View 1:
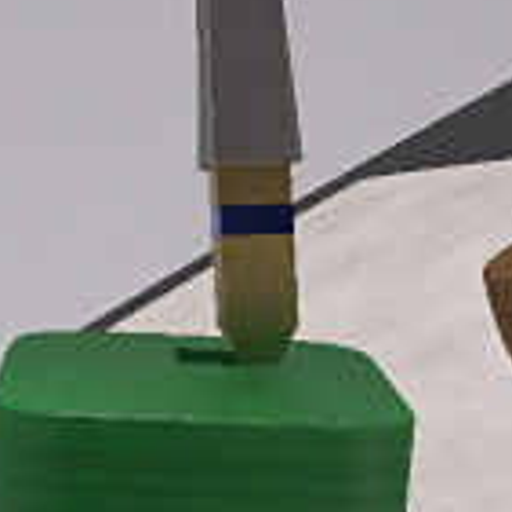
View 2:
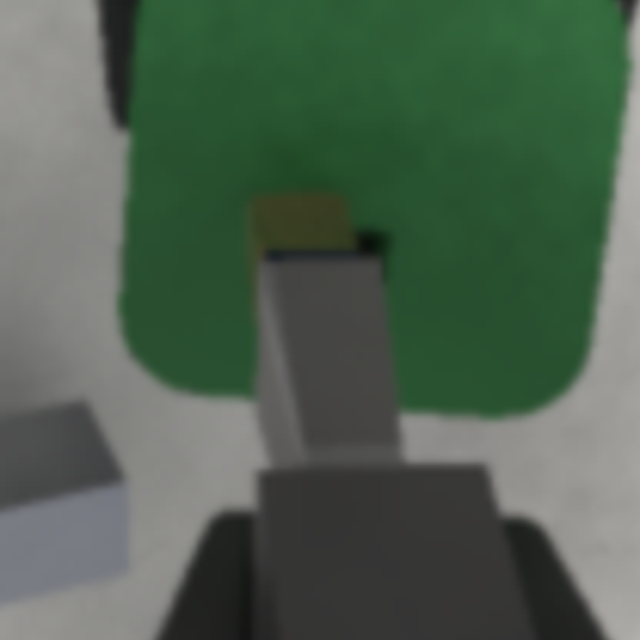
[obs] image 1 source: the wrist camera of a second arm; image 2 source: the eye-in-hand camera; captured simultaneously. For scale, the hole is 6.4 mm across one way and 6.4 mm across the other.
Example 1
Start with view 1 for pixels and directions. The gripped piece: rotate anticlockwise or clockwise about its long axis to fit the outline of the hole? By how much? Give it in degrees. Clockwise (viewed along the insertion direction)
clockwise, 4 deg
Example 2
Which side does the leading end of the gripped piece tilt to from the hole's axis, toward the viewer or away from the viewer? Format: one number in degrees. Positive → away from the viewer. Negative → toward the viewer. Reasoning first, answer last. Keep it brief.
If it were straight, the gripped piece would be seen about 79° from end-on
It's seen about 86° from end-on
Its rear end leans 86 - 79 = 7° away from the viewer, so its leading end points toward the viewer
Answer: -7
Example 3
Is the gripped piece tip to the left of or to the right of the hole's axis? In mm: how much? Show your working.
Leading end at [258, 363], hole at [214, 356]
Gap along the axis ≈ 0.5 mm
Pushed straight in, it lands at [258, 369]
Its miss has a component of 45.2 px to the right
Scale that way ≈ 12.21 px/mm
Offset = 45.2 / 12.21 = 3.7 mm
Answer: right, 3.7 mm
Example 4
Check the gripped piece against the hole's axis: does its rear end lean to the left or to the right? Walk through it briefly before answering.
Leading end at [258, 363]
20 mm back along its center line: [245, 114]
If it were straight, that would be at [273, 114]
The difference has a component of 28.2 px to the left
At about 12.71 px/mm, that's 28.2 / 12.71 = 2.2 mm
Its rear end leans asin(2.2 / 20) = 6° that way, so its leading end points to the right
Answer: left
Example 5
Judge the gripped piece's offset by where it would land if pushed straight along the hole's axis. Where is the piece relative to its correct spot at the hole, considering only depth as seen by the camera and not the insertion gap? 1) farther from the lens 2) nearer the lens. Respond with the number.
2
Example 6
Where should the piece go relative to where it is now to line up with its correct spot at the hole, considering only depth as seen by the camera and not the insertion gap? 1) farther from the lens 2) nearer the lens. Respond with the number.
1
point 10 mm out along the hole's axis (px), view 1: [220, 237]
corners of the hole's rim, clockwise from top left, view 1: [174, 347], [249, 351], [255, 366], [176, 362]
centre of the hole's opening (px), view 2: [338, 272]
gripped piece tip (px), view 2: [291, 211]
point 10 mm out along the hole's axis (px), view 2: [341, 332]
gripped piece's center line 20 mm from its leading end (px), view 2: [324, 376]
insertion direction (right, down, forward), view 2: [0.03, -0.47, 0.88]
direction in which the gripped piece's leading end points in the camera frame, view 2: [-0.06, -0.59, 0.81]
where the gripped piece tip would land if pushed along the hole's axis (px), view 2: [291, 209]
